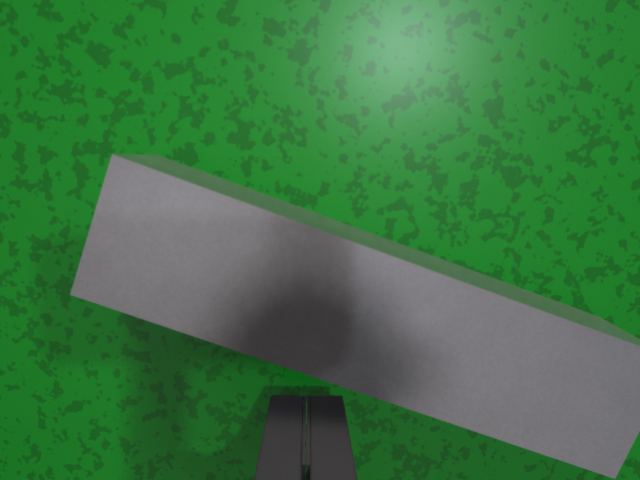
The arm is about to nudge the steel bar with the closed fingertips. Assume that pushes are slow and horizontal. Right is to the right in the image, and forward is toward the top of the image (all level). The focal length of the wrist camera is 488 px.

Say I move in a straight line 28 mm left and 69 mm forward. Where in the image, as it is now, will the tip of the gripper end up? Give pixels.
(189, 153)

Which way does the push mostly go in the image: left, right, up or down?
up

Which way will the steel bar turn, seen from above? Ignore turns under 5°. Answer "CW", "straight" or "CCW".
CW

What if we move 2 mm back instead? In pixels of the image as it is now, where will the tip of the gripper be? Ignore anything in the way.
(306, 419)

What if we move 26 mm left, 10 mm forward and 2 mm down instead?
(211, 376)

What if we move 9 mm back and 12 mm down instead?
(306, 420)
